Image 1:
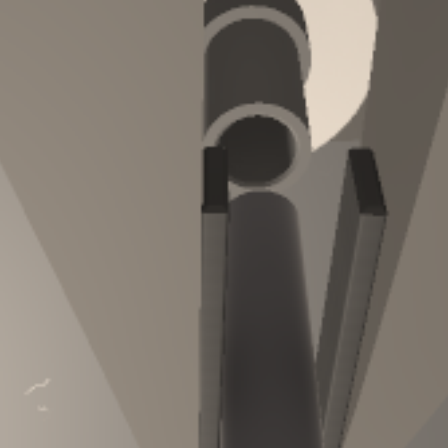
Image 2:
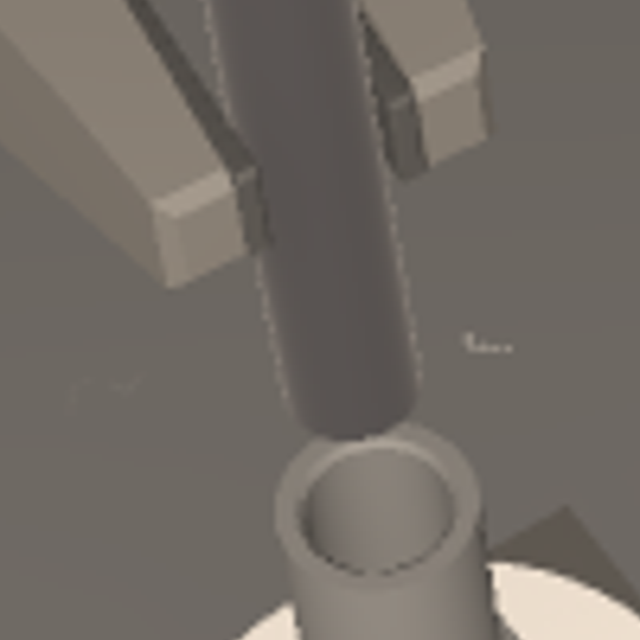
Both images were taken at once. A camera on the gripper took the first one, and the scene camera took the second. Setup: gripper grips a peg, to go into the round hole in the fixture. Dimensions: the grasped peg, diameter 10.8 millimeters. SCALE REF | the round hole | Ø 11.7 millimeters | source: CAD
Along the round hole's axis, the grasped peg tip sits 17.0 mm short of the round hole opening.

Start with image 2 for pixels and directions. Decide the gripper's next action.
It's lined up and straight, so push it straight in.
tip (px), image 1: [259, 223]
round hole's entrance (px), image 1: [256, 152]
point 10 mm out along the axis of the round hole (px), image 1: [259, 192]
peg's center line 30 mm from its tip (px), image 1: [268, 389]
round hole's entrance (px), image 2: [376, 505]
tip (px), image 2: [351, 383]
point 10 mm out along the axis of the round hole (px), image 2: [363, 433]
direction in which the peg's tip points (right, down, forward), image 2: [0.01, 0.47, 0.88]
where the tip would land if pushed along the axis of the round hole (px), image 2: [374, 508]
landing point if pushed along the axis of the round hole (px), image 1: [254, 153]
